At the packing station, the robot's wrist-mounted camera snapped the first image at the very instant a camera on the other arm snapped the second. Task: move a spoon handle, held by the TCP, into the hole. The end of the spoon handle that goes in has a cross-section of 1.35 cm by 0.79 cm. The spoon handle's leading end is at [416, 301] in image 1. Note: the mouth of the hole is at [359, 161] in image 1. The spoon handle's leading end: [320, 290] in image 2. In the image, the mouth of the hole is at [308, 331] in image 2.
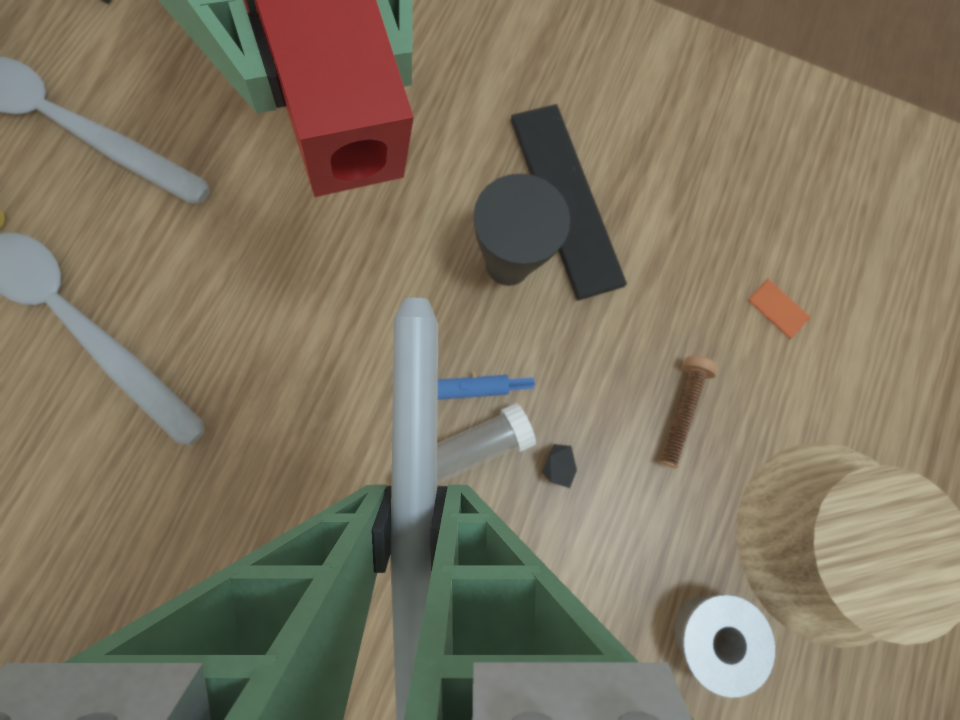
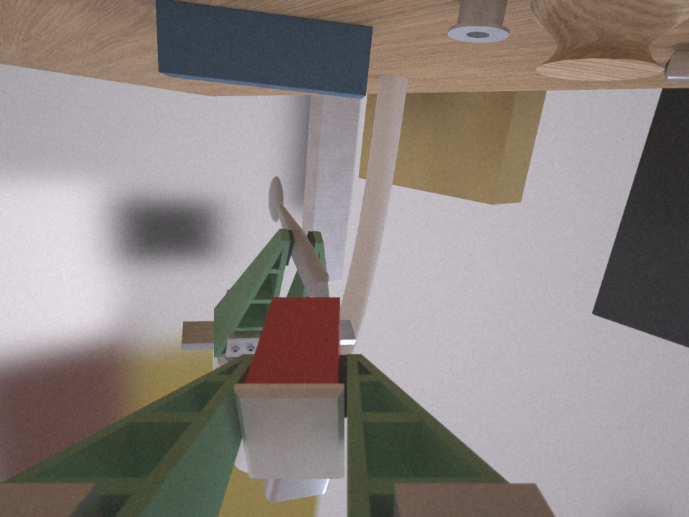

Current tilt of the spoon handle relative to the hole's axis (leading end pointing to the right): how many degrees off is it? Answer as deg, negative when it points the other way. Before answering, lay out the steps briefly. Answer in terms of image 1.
Leading end at [416, 301]
50 mm back along its center line: [413, 565]
If it were straight, that would be at [495, 548]
The difference has a component of 82.3 px to the left
At about 5.32 px/mm, that's 82.3 / 5.32 = 15.5 mm
Its rear end leans asin(15.5 / 50) = 18° that way, so its leading end points to the right
Final answer: 18
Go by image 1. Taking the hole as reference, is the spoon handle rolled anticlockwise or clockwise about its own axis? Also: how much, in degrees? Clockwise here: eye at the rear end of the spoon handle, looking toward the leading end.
Anticlockwise, 12°
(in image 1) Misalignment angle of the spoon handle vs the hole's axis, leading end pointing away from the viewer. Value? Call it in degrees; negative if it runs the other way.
1
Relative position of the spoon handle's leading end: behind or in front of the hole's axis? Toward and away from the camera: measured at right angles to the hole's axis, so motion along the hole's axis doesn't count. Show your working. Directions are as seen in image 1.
Image 1: leading end at [416, 301], hole at [359, 161]
Image 2: leading end at [320, 290], hole at [308, 331]
Let g be the gap along the axis, d the offset away from image 1's camera, and s the offset to the right in image 1
s ≈ 2.4 mm
In image 1 it looks 27.0 mm out along the axis: 0.91 g + 0.41 d = 27.0
In image 2 it looks 16.6 mm out along the axis: 0.61 g + 0.79 d + 0.02 s = 16.6
Solving: g = 31.0 mm, d = -3.0 mm
Final answer: In front
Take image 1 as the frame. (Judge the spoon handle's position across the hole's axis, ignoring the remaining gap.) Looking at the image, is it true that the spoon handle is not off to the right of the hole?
No
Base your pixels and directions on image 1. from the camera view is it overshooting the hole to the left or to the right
to the right
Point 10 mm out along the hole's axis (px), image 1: [374, 208]
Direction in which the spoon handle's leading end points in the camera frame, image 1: [0.00, -1.00, 0.07]
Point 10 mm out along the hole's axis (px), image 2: [310, 313]
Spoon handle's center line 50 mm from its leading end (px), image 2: [295, 239]
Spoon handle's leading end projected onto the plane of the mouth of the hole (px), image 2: [315, 339]
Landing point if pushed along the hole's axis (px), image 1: [369, 152]
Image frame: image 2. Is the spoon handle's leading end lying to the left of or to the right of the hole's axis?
Right
